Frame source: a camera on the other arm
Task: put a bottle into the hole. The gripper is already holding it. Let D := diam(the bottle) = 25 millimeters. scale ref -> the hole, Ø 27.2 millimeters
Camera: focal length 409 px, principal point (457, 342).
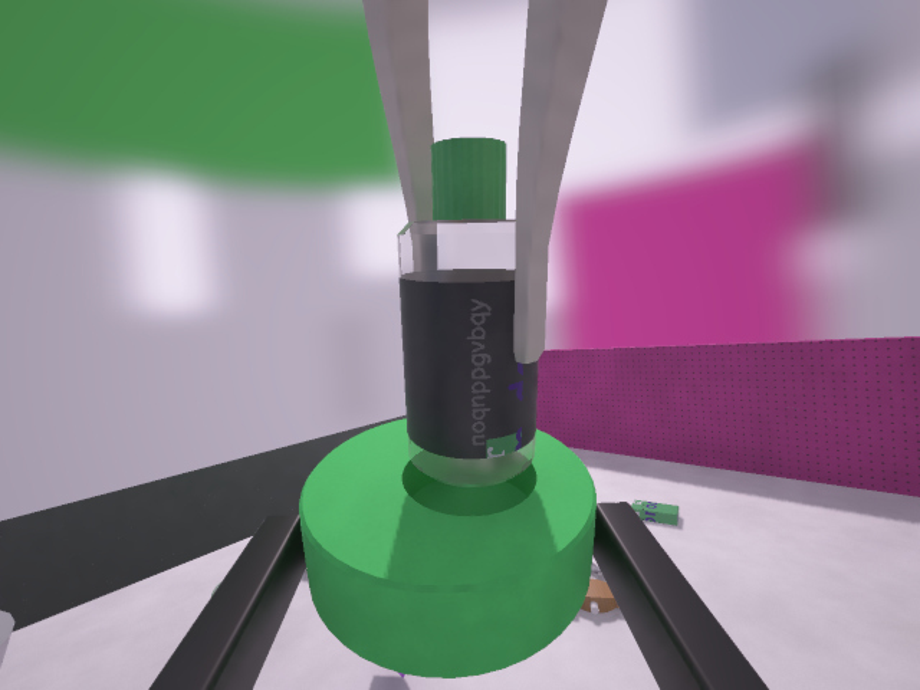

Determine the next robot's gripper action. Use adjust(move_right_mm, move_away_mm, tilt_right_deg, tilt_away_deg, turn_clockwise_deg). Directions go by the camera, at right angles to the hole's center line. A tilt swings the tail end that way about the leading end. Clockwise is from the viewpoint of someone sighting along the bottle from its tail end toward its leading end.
adjust(-0.5, 0.3, 0, 0, 0)

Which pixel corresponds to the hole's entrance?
(469, 472)

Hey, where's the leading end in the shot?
(471, 456)

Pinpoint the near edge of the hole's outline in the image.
(469, 516)

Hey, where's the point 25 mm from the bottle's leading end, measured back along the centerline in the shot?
(470, 335)

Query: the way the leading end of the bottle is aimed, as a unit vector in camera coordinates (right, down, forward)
[0.02, 0.97, 0.26]

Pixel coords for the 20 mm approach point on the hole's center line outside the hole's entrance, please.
(467, 379)

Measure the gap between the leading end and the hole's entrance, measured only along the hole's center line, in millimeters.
3.8

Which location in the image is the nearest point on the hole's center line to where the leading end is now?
(468, 455)

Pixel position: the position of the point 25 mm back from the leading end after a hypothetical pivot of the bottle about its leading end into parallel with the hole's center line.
(470, 335)

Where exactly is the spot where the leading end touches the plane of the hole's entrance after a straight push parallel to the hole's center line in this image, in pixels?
(471, 472)
